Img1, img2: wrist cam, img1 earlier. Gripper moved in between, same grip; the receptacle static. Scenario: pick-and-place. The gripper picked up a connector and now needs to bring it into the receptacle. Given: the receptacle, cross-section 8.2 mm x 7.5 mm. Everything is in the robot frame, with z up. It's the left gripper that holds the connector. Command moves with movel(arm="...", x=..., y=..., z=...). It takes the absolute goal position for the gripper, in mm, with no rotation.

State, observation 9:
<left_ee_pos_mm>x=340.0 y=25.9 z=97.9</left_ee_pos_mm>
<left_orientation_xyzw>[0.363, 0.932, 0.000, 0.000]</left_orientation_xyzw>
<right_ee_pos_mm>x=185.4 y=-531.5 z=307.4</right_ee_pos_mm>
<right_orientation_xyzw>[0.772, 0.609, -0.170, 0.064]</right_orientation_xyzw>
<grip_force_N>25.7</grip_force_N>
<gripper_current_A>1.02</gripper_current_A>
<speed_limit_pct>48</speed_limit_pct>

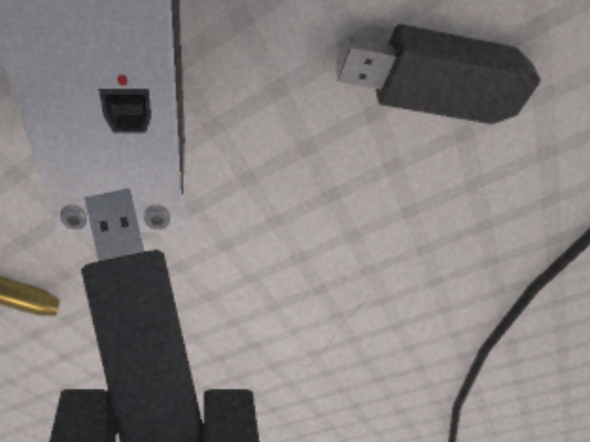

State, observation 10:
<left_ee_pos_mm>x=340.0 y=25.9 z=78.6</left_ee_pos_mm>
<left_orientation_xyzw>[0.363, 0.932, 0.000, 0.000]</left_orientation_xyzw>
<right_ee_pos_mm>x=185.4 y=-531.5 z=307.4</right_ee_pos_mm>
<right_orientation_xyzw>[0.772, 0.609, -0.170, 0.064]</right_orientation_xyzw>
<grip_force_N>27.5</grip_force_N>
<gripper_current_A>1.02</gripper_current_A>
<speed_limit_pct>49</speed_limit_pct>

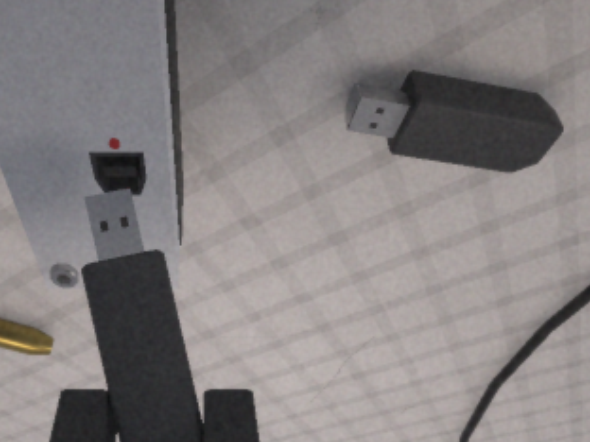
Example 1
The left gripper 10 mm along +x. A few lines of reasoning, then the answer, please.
Now at x=340.0 y=25.9 z=78.6
Move by x=10.0 y=0.0 z=0.0
x: 340.0 + 10.0 = 350.0
y: 25.9 + 0.0 = 25.9
z: 78.6 + 0.0 = 78.6
Answer: movel(arm="left", x=350.0, y=25.9, z=78.6)
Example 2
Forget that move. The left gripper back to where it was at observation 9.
movel(arm="left", x=340.0, y=25.9, z=97.9)
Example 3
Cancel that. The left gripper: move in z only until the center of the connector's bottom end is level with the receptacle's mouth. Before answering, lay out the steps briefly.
Now at x=340.0 y=25.9 z=78.6
Move by x=0.0 y=0.0 z=-10.8
x: 340.0 + 0.0 = 340.0
y: 25.9 + 0.0 = 25.9
z: 78.6 - 10.8 = 67.8
Answer: movel(arm="left", x=340.0, y=25.9, z=67.8)
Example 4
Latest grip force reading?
27.5 N
